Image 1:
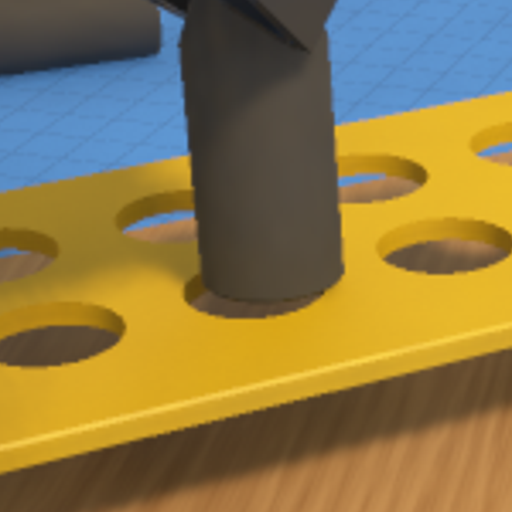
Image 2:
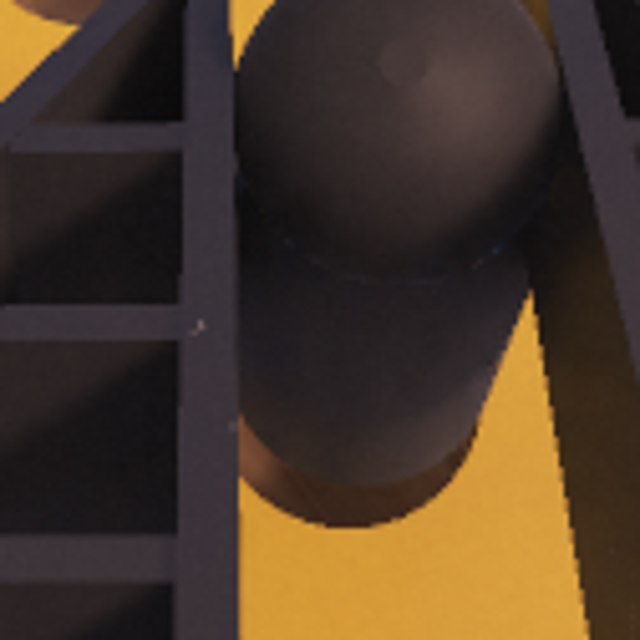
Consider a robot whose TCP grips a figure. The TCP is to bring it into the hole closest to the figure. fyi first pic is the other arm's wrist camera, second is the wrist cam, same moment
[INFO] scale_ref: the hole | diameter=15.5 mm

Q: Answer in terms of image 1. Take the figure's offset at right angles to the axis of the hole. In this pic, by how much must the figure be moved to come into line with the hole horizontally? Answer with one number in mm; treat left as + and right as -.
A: +2 mm
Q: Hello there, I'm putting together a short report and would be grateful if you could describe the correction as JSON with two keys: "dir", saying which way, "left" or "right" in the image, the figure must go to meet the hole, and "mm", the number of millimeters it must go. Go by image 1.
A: {"dir": "left", "mm": 2}
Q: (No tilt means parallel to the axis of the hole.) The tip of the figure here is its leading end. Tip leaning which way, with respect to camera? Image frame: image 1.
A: Toward the camera.
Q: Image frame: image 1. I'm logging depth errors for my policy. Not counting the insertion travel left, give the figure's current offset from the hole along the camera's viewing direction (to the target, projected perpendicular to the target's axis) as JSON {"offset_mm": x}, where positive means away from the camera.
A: {"offset_mm": 1}
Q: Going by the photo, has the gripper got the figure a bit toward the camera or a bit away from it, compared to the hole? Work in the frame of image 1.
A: A bit away from the camera, 1 mm.
